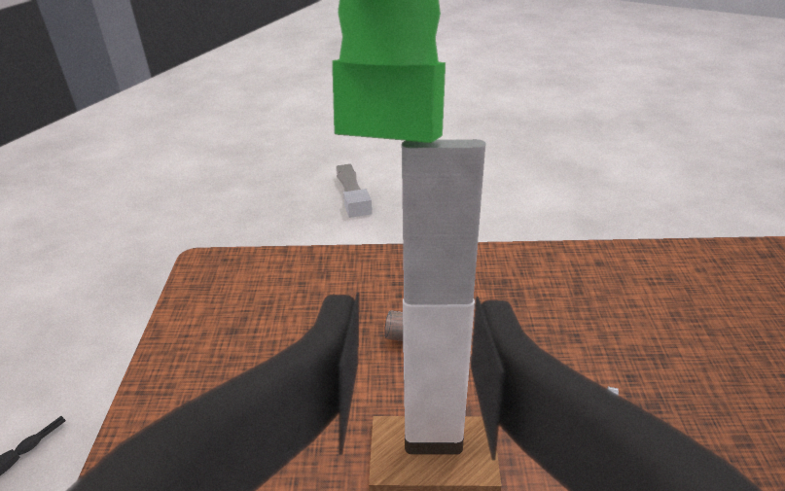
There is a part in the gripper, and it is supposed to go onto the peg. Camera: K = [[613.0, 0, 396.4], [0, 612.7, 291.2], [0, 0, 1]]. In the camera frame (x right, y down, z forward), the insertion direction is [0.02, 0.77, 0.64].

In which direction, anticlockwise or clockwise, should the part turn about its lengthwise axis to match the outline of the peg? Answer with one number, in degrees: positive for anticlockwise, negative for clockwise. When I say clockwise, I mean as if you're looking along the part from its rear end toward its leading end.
+19
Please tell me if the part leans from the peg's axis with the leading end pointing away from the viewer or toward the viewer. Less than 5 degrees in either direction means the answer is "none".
Toward
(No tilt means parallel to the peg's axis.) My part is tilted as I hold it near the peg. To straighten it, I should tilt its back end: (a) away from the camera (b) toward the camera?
b
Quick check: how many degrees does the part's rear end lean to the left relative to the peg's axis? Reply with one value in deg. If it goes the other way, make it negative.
-1
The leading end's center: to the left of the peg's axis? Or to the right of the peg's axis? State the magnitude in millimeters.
Left, 16.2 mm
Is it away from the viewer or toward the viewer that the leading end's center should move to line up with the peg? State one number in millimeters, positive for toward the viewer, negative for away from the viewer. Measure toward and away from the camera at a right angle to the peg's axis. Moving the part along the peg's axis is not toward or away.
+0.8
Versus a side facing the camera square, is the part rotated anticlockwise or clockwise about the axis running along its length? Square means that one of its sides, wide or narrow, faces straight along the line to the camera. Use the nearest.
Clockwise
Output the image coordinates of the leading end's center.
[388, 135]
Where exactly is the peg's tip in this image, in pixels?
[443, 143]
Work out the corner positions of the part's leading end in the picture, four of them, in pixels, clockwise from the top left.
[333, 134], [348, 128], [443, 136], [432, 143]
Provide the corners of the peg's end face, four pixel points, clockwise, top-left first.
[402, 139], [484, 139], [485, 147], [402, 148]
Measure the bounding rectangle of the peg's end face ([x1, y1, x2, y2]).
[402, 139, 485, 148]
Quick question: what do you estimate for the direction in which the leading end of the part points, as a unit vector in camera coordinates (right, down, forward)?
[-0.01, 0.91, 0.42]
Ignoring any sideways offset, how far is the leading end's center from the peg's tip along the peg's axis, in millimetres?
2.3 mm
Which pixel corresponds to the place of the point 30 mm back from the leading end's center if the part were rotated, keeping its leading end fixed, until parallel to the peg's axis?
[384, 28]
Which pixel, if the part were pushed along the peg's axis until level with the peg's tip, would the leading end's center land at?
[388, 142]
